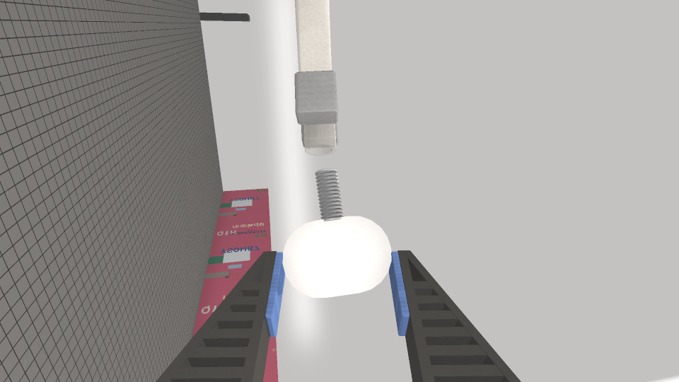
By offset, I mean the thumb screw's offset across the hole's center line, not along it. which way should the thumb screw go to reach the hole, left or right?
left
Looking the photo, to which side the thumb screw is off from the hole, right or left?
Right
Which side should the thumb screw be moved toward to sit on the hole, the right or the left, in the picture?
left
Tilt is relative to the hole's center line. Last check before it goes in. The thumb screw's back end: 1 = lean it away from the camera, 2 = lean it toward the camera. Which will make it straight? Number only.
2
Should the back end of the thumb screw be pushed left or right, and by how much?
Left, 5°
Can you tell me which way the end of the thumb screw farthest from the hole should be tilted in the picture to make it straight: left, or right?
Left
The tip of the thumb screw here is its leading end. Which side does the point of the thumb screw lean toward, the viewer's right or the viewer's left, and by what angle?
The viewer's left, 5°
